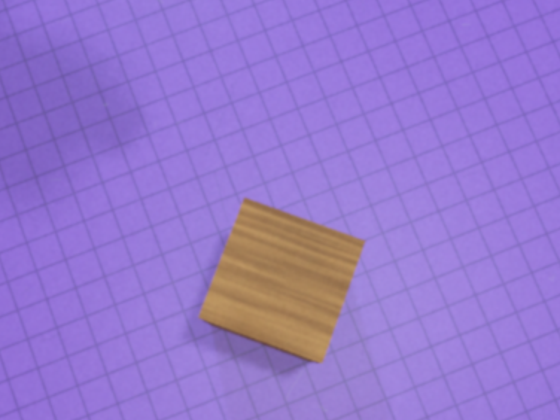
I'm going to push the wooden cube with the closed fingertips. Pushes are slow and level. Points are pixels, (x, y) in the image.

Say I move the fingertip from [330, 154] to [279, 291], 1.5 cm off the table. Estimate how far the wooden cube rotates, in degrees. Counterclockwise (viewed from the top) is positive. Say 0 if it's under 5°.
0
